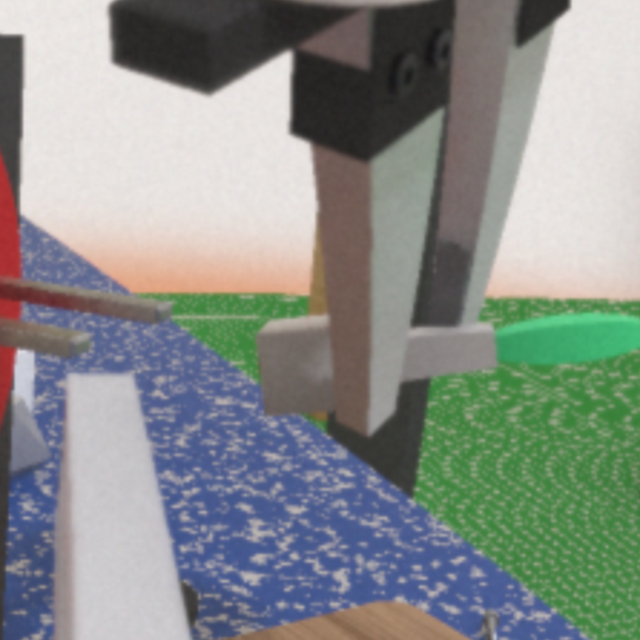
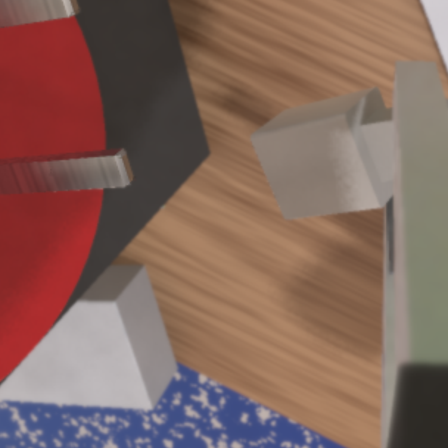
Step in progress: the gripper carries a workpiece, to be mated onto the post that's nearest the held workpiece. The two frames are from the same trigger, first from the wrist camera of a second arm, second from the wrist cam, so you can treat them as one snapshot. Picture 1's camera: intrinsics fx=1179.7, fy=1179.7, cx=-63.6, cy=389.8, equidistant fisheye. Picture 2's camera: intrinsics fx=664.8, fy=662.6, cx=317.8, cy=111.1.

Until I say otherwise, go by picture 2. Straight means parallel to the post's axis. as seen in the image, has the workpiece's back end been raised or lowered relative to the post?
it's been raised.

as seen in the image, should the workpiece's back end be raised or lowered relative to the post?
it should be lowered.

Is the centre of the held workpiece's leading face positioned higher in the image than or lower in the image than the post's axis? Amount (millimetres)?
lower, 1 mm

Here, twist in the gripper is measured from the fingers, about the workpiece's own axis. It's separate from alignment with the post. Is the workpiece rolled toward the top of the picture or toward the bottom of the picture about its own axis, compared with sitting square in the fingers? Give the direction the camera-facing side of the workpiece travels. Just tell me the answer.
up

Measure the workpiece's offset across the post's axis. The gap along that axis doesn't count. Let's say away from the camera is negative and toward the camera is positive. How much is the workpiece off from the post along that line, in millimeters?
+2 mm

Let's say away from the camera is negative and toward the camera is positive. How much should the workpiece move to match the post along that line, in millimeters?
-2 mm

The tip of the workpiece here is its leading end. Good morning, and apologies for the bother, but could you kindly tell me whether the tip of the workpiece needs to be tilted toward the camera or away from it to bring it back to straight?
Toward

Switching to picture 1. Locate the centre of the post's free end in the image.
(83, 346)

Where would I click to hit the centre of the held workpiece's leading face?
(267, 367)

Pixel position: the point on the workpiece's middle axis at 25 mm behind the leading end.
(444, 350)

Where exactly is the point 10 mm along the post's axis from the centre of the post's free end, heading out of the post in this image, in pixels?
(143, 357)

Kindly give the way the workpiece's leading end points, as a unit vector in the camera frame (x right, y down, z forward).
[-0.90, 0.09, 0.42]

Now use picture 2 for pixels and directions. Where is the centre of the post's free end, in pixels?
(127, 167)

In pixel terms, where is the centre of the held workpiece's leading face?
(285, 163)

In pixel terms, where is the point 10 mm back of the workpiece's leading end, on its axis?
(338, 153)

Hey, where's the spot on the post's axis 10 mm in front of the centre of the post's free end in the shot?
(179, 163)

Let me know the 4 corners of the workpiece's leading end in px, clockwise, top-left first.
(247, 136), (286, 107), (319, 187), (284, 222)

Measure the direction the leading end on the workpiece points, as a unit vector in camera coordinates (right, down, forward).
[-0.81, 0.19, 0.56]

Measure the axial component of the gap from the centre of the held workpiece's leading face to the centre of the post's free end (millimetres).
29 mm

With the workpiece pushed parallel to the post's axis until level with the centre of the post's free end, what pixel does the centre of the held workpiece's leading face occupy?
(122, 174)

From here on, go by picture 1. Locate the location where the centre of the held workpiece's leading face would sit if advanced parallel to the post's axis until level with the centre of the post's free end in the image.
(83, 334)

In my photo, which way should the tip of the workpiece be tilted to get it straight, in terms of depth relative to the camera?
Away from the camera

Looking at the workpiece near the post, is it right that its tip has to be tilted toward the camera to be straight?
No

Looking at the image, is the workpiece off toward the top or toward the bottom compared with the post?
It's off toward the top of the image.
